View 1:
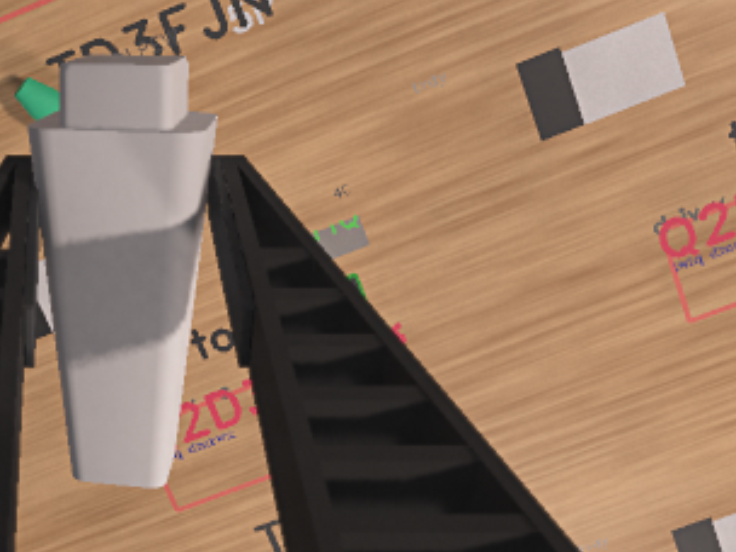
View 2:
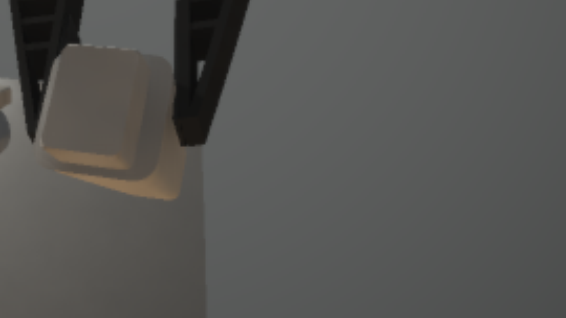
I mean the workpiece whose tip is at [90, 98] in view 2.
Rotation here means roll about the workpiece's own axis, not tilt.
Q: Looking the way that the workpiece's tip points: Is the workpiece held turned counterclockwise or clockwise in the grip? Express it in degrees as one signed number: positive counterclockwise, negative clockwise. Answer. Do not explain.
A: 12
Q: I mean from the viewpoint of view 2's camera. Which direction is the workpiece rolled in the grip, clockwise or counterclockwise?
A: clockwise
